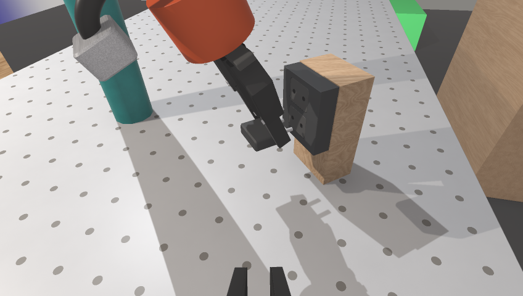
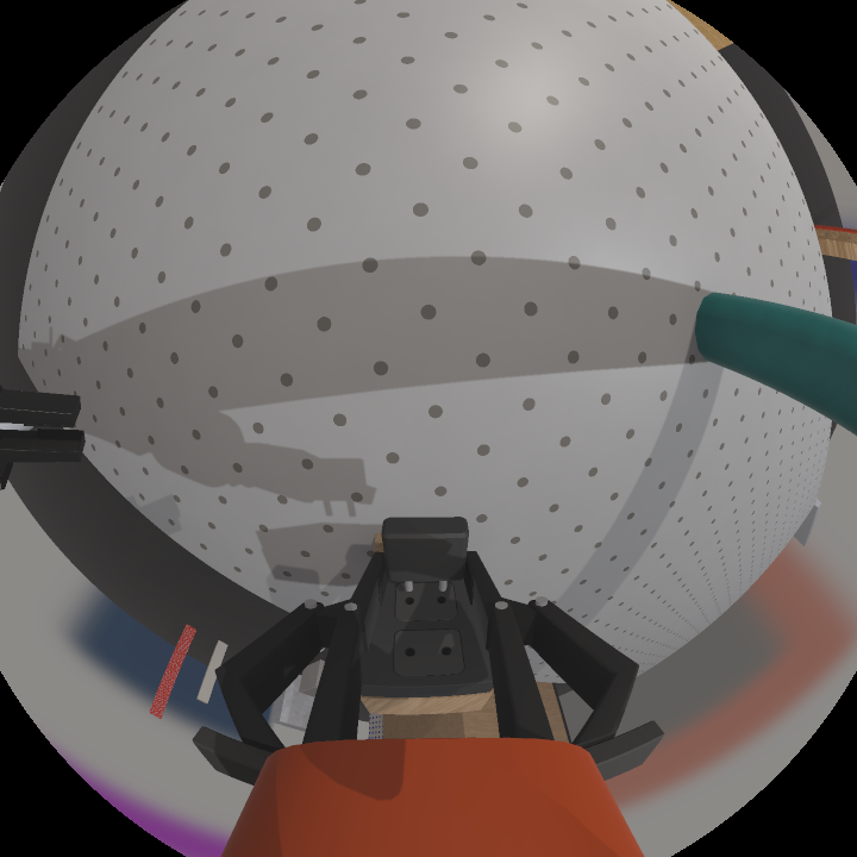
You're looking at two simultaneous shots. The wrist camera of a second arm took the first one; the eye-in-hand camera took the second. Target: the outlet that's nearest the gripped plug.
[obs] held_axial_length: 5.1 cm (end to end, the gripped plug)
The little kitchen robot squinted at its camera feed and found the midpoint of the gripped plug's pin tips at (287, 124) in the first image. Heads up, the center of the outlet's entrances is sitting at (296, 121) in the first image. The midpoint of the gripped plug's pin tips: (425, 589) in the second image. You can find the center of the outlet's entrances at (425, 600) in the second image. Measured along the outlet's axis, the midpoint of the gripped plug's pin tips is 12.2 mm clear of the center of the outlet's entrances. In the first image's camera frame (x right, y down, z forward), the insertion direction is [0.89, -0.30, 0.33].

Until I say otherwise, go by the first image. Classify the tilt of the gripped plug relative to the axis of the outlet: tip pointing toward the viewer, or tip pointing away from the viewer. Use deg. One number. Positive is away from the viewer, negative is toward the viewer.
1
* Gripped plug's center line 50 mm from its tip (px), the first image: (248, 137)
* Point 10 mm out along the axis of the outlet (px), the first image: (289, 123)
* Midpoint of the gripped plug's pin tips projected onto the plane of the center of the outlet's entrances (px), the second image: (425, 600)
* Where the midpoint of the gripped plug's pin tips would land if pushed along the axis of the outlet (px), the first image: (296, 121)
